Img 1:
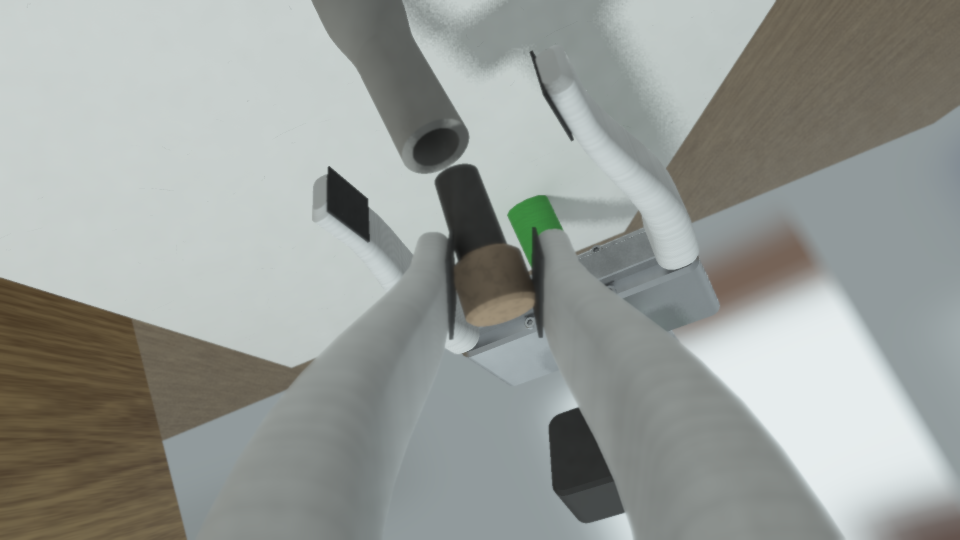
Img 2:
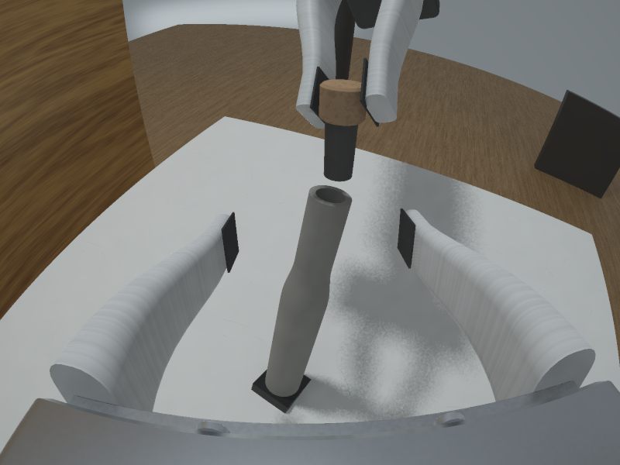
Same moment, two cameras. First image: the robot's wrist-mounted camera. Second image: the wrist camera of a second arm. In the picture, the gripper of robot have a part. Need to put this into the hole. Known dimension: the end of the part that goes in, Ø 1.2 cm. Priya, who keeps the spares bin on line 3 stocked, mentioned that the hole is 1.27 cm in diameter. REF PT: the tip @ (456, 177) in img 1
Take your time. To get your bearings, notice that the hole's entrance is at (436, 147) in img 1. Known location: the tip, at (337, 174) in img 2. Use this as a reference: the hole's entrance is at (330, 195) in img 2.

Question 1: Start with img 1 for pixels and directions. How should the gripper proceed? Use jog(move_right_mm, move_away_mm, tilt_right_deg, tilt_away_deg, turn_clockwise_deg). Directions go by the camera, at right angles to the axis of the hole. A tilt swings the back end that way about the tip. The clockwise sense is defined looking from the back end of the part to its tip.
jog(-0.8, -1.3, 8, -6, 0)
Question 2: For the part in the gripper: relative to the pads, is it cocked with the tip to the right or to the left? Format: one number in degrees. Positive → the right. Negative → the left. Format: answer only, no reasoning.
-16
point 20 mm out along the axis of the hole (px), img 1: (467, 205)
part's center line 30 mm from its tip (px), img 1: (494, 286)
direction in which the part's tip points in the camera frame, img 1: [-0.30, -0.88, 0.37]
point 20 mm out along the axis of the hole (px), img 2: (341, 150)
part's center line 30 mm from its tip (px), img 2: (343, 100)
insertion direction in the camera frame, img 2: [-0.19, 0.82, 0.55]
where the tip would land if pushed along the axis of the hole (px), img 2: (332, 197)
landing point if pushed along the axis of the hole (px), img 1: (440, 148)
